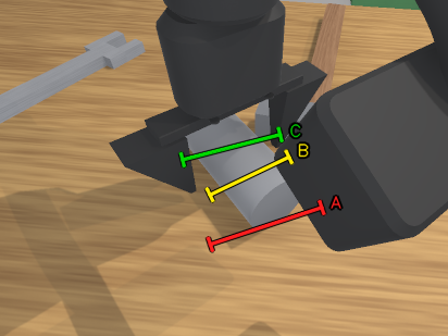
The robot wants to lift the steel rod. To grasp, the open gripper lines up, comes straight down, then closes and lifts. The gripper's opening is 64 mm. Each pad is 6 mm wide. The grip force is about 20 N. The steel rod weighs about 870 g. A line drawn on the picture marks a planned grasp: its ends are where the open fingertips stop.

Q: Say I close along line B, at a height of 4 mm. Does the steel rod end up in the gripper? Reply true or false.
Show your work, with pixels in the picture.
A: Open fingertips: (209, 194) and (288, 157)
Way in: clear.
The fingers overlap it by 36 mm from their tips.
Width at the pads: 39 mm
Once gripped, the pads press on it head-on.
Weight: about 870 g
Center of mass: (235, 157), 6 mm horizontally from the middle of where it's gripped
The pads can hold that.
Answer: true
